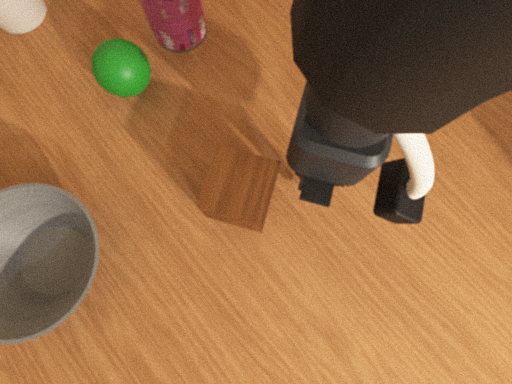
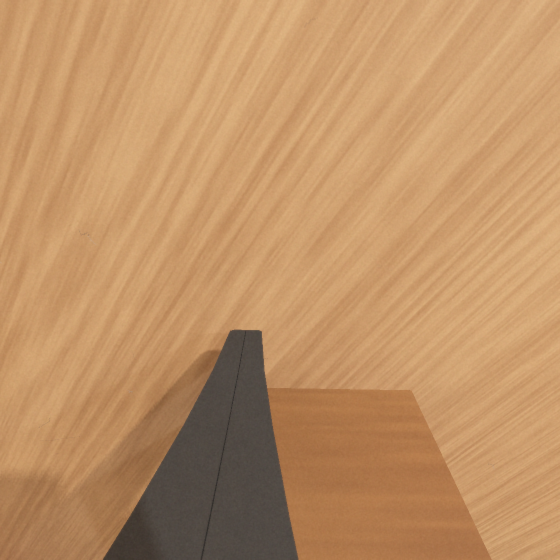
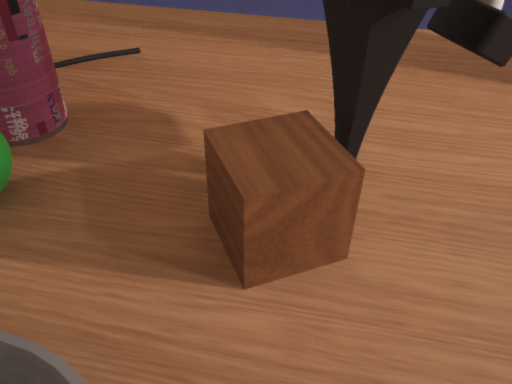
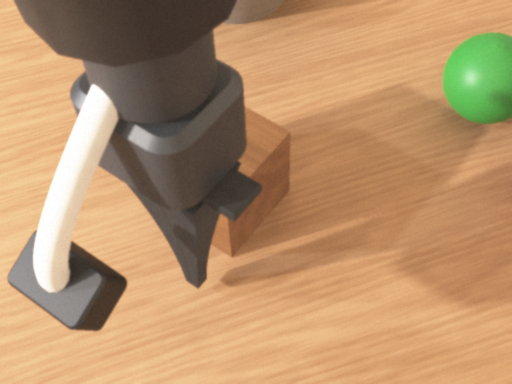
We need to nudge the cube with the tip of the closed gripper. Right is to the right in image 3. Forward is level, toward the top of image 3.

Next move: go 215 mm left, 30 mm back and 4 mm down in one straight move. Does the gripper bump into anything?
Yes
